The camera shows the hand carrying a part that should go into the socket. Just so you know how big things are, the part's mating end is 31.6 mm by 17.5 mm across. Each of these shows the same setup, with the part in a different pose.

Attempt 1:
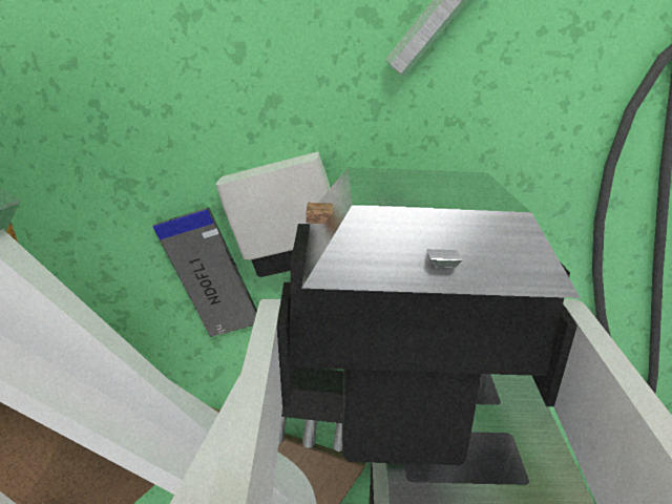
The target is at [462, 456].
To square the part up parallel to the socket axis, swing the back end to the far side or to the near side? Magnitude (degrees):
5 degrees to the near side
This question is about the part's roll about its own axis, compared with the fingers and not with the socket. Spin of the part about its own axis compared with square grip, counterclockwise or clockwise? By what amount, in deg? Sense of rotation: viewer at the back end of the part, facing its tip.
0 degrees
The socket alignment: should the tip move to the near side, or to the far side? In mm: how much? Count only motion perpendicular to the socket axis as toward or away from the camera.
5.3 mm to the far side
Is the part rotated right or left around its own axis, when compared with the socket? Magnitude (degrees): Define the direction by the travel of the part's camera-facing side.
1 degree right
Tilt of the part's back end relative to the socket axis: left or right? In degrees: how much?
1 degree right
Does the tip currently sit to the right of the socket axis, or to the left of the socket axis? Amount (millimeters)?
16.6 mm left
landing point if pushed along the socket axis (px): [399, 458]

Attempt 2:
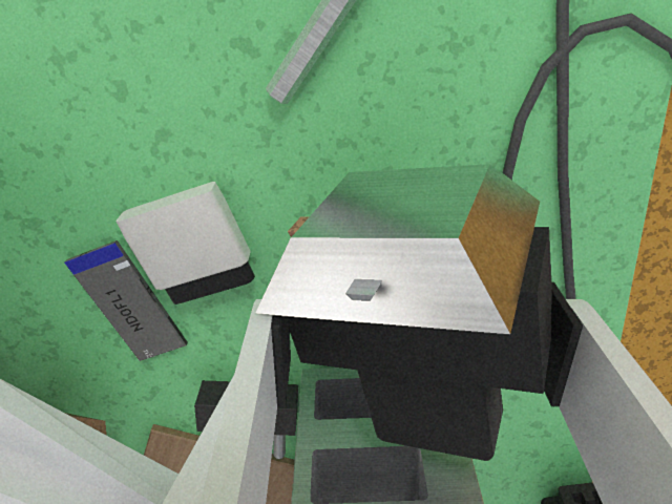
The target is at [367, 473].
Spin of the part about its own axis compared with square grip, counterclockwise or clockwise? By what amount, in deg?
24 degrees clockwise
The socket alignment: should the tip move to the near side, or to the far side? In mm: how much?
5.5 mm to the near side
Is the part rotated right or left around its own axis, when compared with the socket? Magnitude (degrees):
24 degrees left
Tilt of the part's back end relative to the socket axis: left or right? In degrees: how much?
10 degrees left
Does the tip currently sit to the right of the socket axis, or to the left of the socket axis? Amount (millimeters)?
20.0 mm right
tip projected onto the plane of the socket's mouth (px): [437, 461]

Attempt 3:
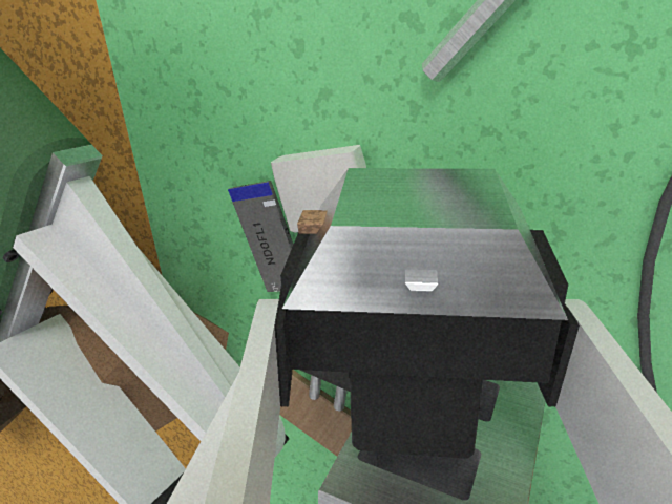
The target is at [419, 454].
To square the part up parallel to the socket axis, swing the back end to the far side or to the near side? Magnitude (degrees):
0 degrees
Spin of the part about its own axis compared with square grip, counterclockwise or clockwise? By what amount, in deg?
7 degrees clockwise
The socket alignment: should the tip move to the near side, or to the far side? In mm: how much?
1.6 mm to the far side
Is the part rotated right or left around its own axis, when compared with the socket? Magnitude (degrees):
18 degrees right
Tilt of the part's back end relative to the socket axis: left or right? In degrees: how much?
3 degrees left
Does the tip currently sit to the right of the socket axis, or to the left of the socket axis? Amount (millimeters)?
2.8 mm left
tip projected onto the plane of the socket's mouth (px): [409, 457]

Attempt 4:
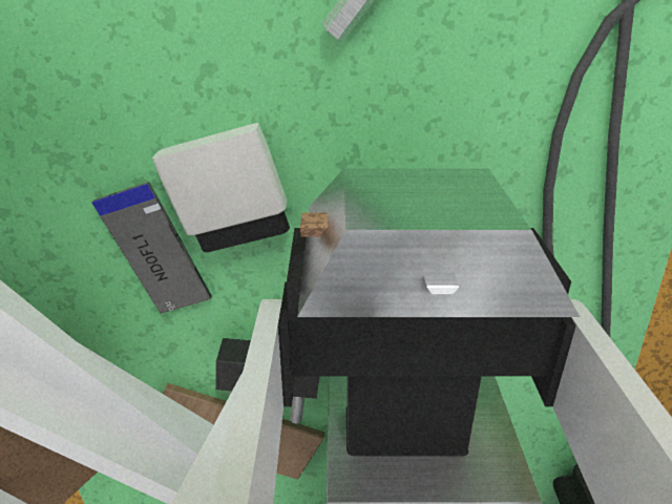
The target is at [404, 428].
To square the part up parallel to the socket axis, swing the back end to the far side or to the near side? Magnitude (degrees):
0 degrees
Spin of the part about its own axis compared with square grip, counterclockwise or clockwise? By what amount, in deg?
0 degrees
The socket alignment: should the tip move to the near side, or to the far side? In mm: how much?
0.0 mm
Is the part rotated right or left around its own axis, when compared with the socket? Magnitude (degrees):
0 degrees
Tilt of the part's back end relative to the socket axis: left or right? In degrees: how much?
0 degrees
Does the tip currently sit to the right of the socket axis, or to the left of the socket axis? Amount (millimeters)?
0.0 mm
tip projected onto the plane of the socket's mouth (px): [404, 428]

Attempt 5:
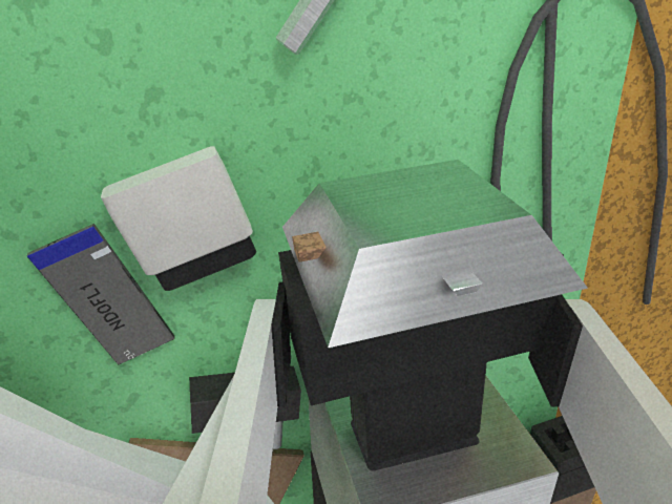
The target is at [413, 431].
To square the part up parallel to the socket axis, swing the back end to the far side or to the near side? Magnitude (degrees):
1 degree to the far side
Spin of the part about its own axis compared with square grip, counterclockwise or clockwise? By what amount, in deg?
15 degrees counterclockwise
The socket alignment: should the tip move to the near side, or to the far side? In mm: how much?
0.0 mm
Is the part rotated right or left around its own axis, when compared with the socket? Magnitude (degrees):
1 degree left
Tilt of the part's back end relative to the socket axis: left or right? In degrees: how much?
3 degrees left
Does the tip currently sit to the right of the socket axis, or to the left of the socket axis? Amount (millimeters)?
0.1 mm left
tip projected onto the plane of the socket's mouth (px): [413, 431]
